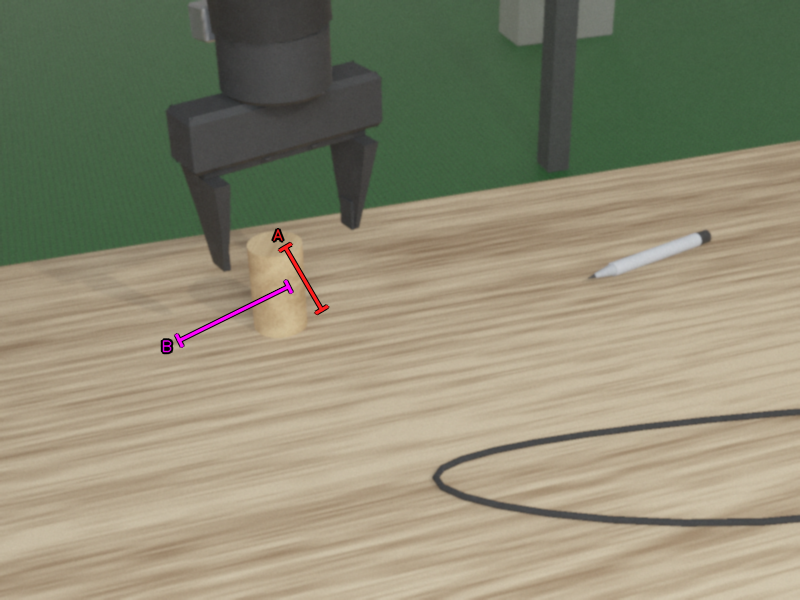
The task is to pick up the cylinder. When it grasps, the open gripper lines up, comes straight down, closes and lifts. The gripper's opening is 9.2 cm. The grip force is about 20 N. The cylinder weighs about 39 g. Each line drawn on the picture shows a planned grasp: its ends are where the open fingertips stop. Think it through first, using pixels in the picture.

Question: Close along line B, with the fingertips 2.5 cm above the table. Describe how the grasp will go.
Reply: Open fingertips: (179, 340) and (288, 286)
Way in: a finger hits the cylinder at (293, 241).
Answer: A finger hits the cylinder on the way in.
